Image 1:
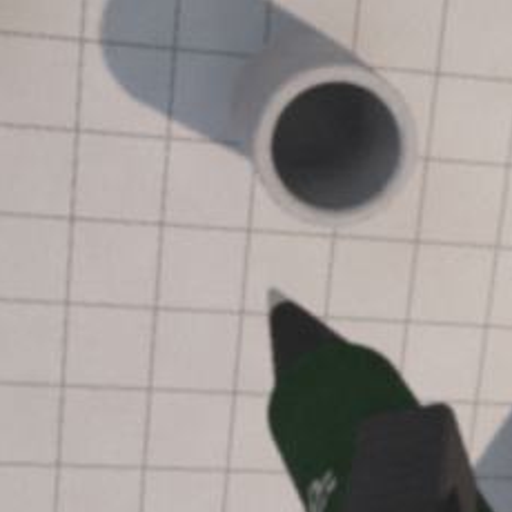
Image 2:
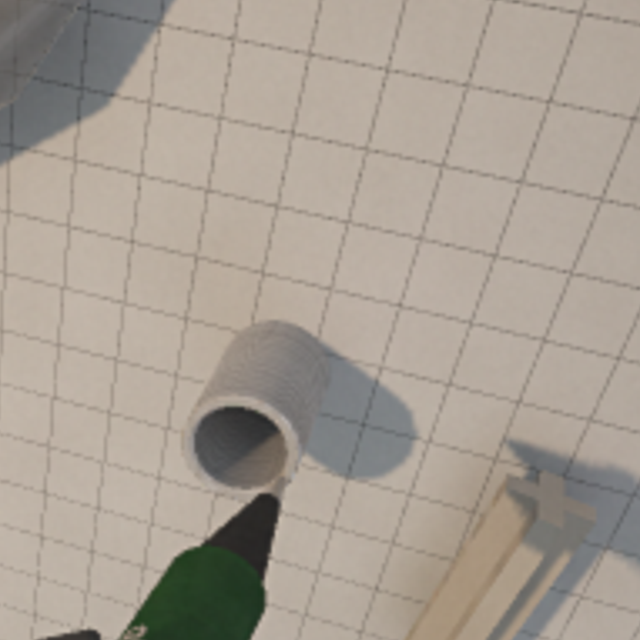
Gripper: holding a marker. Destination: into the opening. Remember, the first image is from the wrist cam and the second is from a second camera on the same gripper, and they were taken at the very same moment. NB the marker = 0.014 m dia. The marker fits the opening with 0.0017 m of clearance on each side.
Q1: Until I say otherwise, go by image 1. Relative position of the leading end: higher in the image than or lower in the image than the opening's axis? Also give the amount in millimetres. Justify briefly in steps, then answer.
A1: Leading end at [272, 292], opening at [337, 147]
Gap along the axis ≈ 25.1 mm
Pushed straight in, it lands at [249, 239]
Its miss has a component of 87.6 px down in the image
Scale that way ≈ 7.46 px/mm
Offset = 87.6 / 7.46 = 11.7 mm
Answer: Lower, 11.7 mm
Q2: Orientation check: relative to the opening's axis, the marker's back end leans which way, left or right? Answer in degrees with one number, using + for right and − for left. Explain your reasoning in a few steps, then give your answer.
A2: Leading end at [272, 292]
30 mm back along its center line: [331, 396]
If it were straight, that would be at [309, 377]
The difference has a component of 21.7 px right
At about 10.03 px/mm, that's 21.7 / 10.03 = 2.2 mm
Its back end leans asin(2.2 / 30) = 4° that way, so its leading end points left
Answer: 4
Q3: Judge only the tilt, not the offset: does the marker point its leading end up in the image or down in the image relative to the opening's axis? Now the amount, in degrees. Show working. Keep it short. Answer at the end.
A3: Leading end at [272, 292]
30 mm back along its center line: [331, 396]
If it were straight, that would be at [309, 377]
The difference has a component of 21.4 px down in the image
At about 9.49 px/mm, that's 21.4 / 9.49 = 2.3 mm
Its back end leans asin(2.3 / 30) = 4° that way, so its leading end points up in the image
Answer: Up, 4 deg
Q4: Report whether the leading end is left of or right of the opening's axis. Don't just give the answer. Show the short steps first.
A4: Leading end at [272, 292], opening at [337, 147]
Gap along the axis ≈ 25.1 mm
Pushed straight in, it lands at [249, 239]
Its miss has a component of 90.2 px left
Scale that way ≈ 7.59 px/mm
Offset = 90.2 / 7.59 = 11.9 mm
Answer: Left
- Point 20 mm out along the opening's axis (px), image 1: [363, 180]
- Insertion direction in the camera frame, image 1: [-0.22, -0.30, 0.93]
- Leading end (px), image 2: [281, 480]
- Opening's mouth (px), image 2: [239, 450]
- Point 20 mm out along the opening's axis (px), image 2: [211, 511]
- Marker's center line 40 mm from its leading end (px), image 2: [197, 621]
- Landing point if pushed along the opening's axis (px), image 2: [311, 403]
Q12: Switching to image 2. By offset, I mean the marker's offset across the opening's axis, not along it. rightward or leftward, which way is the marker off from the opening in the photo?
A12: rightward
